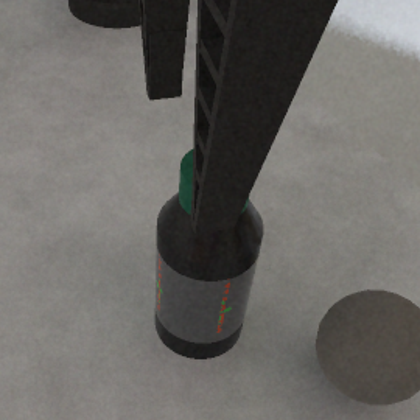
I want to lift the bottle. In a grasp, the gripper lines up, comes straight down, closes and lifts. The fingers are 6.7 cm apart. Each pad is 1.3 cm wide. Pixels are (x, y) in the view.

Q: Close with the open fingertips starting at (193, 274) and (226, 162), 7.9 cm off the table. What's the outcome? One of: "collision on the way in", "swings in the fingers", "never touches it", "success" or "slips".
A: success
